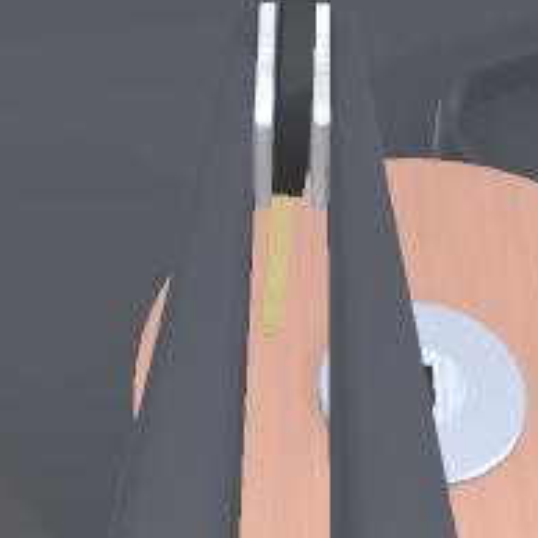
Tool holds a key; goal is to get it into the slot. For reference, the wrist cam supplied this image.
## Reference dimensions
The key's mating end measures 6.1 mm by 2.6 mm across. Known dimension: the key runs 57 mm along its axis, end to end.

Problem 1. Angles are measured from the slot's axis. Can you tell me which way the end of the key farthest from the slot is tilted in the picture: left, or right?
Right

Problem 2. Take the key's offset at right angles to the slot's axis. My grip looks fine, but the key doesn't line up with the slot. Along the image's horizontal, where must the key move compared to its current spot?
To the right of it.

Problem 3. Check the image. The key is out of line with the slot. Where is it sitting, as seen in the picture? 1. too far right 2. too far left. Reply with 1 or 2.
2

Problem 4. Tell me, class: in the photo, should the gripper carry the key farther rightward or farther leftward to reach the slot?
It should carry it farther rightward.
